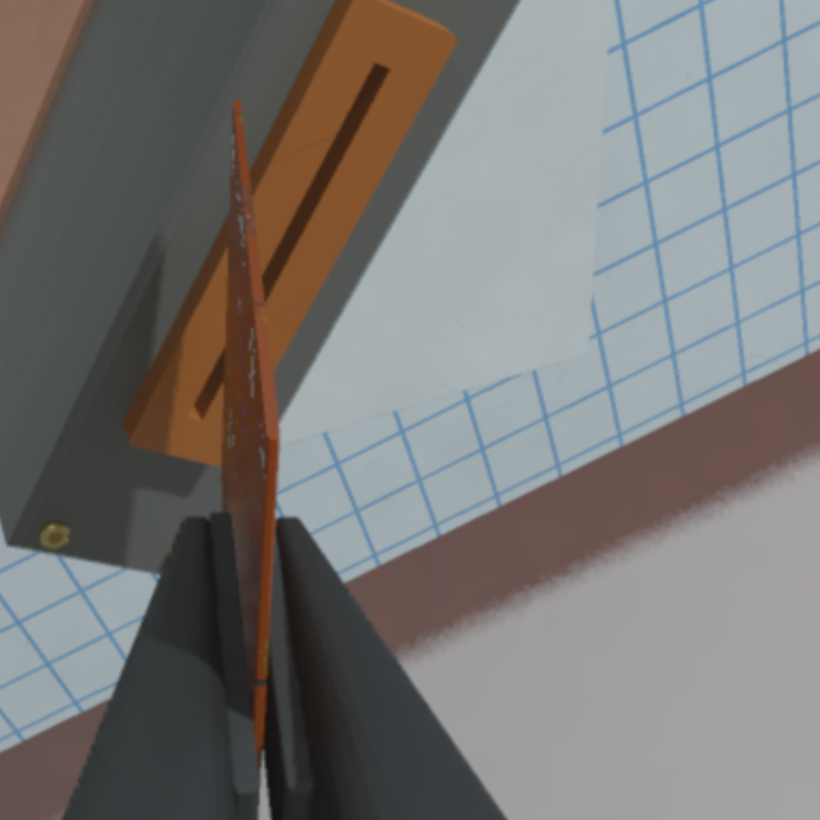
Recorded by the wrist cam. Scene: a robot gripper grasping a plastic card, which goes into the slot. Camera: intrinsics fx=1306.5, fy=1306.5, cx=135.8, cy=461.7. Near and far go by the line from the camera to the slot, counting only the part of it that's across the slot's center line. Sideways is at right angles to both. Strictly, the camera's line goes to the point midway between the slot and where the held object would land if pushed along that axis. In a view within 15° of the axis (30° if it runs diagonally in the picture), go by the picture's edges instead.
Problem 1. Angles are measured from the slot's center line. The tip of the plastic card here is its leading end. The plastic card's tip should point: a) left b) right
a
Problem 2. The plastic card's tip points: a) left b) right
b
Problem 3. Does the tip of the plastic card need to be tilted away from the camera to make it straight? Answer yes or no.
no
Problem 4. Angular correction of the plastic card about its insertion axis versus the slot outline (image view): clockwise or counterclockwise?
clockwise
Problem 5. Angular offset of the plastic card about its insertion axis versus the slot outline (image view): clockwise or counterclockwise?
counterclockwise
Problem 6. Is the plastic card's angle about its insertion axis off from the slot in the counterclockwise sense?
Yes.
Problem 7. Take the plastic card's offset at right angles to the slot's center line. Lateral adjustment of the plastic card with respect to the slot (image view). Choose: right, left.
Right
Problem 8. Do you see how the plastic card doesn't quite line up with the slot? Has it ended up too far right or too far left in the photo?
It's ended up too far left.
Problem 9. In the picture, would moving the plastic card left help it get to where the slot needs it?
No
